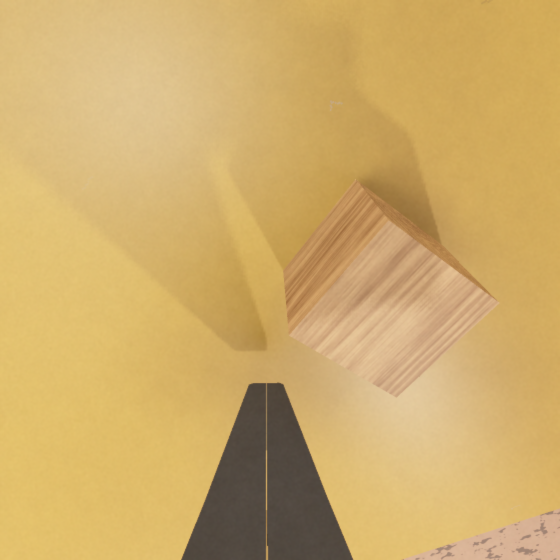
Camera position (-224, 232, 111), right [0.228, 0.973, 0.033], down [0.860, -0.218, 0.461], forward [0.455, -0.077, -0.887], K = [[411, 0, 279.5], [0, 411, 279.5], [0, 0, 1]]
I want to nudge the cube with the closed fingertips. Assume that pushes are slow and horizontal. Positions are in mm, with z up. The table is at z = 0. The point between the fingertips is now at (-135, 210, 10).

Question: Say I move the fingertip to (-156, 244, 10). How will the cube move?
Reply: It slides, and turns counterclockwise by about 30° (seen from above).

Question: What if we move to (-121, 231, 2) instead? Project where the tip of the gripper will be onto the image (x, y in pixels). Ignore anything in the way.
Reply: (334, 390)
